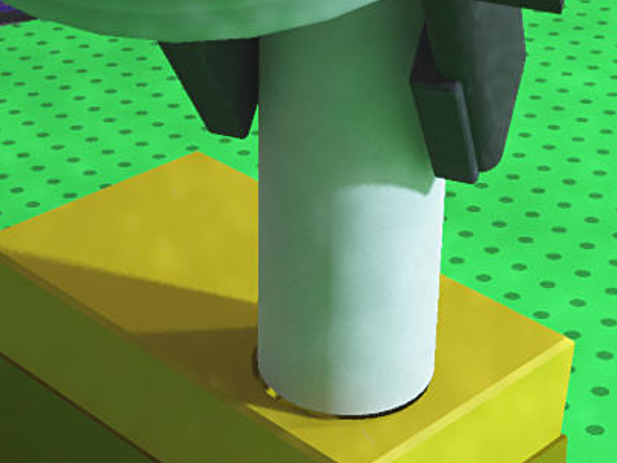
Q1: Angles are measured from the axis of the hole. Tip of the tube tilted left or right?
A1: Right
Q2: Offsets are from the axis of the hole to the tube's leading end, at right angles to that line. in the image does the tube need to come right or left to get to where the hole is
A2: left
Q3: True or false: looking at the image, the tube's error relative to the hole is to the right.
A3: True
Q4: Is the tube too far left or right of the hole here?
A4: right
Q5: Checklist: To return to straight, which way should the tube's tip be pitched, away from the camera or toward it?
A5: The tip should be pitched 2° toward the camera.
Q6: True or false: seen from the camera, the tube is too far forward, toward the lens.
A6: True
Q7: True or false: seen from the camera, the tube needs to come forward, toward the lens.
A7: False
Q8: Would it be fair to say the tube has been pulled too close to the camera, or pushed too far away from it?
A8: pulled
